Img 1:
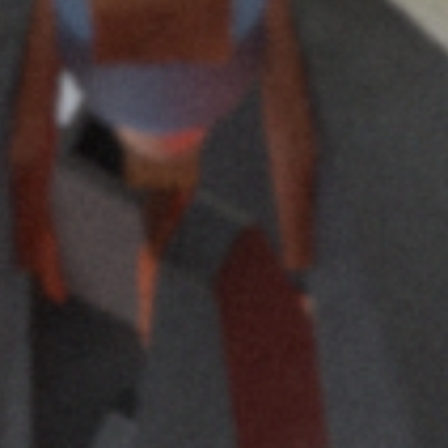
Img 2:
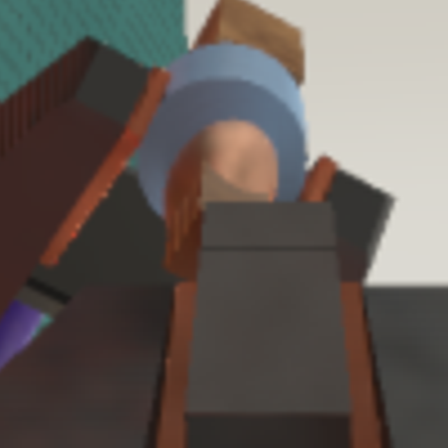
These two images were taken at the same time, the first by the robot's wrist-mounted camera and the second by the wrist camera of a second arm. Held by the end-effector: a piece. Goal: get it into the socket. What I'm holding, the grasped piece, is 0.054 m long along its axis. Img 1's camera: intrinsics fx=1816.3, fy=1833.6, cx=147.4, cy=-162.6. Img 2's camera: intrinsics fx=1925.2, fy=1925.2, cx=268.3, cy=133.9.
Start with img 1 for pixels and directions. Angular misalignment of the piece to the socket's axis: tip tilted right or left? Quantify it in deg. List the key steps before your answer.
Tip at (163, 154)
20 mm back along its center line: (162, 57)
If it were straight, that would be at (162, 57)
The difference has a component of 0.0 px left
At about 13.29 px/mm, that's 0.0 / 13.29 = 0.0 mm
Its rear end leans asin(0.0 / 20) = 0° that way
So: 0°

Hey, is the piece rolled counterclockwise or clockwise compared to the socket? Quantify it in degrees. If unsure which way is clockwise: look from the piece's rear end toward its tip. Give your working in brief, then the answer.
Across its tip, its midline runs from (128, 154) to (197, 153)
Matched to the socket, that would run from (132, 138) to (193, 169)
So it's rolled about 29° counterclockwise
So: 29° counterclockwise

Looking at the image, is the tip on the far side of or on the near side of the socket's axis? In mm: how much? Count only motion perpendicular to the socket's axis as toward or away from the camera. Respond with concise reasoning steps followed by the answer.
Tip at (163, 154), socket at (119, 137)
Gap along the axis ≈ 0.2 mm
Pushed straight in, it lands at (163, 154)
Its miss has a component of 18.9 px to the near side
Scale that way ≈ 11.24 px/mm
Offset = 18.9 / 11.24 = 1.7 mm
So: 1.7 mm to the near side

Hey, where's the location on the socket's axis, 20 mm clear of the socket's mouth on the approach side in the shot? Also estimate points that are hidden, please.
(113, 39)

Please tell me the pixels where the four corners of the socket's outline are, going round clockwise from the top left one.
(104, 88), (172, 122), (135, 188), (66, 152)

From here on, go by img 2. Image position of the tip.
(215, 255)

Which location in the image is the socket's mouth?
(268, 261)

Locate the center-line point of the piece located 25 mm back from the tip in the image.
(222, 155)

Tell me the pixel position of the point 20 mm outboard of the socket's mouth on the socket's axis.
(268, 178)

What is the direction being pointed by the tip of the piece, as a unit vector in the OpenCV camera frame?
[0.00, 0.29, -0.96]

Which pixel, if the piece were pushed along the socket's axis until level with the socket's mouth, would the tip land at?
(215, 256)
